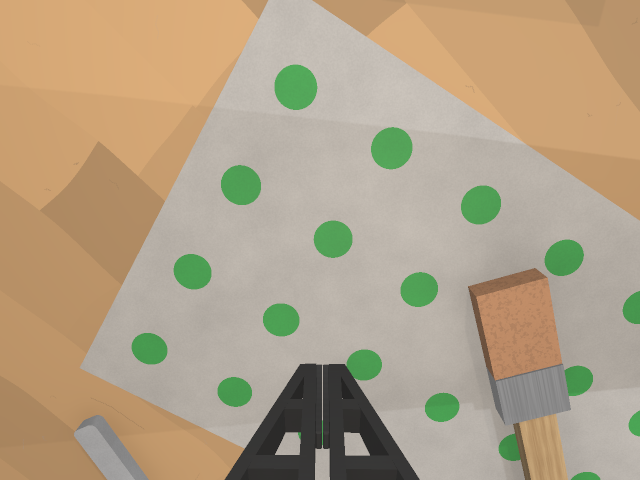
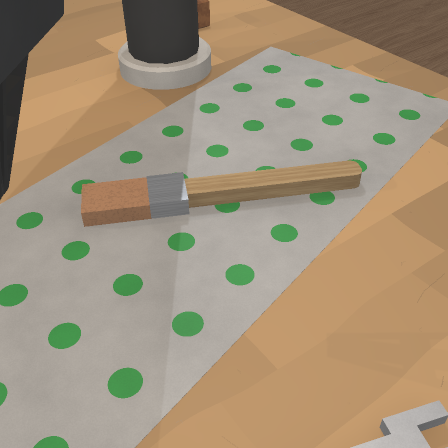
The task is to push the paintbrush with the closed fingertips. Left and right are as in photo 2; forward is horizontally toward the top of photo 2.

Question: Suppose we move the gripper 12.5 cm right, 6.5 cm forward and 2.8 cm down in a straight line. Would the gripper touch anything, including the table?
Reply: No.
